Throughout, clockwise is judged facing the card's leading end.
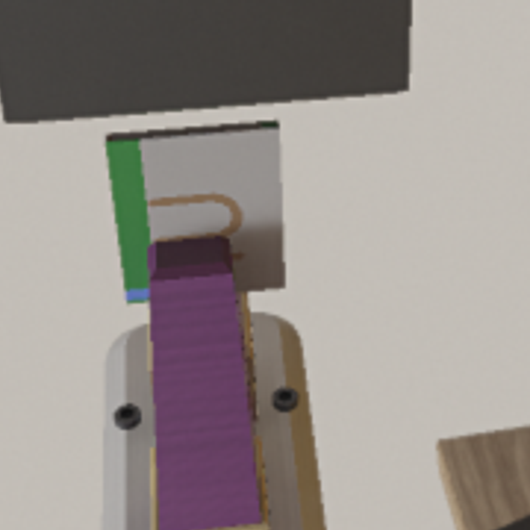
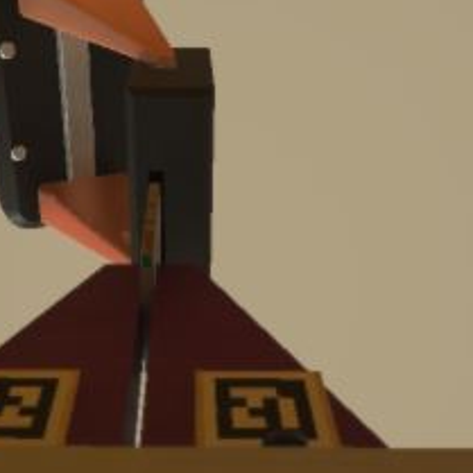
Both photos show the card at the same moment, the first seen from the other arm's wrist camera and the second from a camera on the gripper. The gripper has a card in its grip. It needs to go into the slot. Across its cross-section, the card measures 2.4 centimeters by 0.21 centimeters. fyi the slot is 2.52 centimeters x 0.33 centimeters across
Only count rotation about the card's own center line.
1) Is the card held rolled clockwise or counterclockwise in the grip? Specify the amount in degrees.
0°
